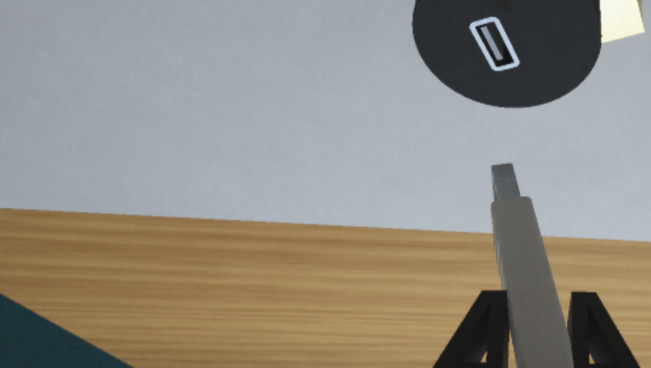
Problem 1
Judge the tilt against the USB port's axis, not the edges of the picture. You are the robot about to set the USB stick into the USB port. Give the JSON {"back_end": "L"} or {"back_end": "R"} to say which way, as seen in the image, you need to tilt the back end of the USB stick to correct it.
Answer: {"back_end": "L"}

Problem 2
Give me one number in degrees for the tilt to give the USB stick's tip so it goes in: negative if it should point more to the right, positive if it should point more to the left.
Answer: -11°

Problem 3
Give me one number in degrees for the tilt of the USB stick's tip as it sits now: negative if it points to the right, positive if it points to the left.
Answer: +11°

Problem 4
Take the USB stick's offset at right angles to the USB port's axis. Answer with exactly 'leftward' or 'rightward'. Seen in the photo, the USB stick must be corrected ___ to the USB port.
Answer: leftward

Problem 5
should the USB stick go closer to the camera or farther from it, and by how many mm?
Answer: closer to the camera, 7.6 mm

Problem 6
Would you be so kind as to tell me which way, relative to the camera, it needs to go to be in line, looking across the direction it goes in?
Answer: Toward the camera

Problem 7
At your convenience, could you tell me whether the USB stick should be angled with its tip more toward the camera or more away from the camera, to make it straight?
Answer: Toward

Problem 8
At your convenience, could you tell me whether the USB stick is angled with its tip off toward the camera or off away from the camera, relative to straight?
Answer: Away

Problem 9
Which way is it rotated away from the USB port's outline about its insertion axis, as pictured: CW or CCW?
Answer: CW

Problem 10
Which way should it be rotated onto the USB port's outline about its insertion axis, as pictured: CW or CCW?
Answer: CCW
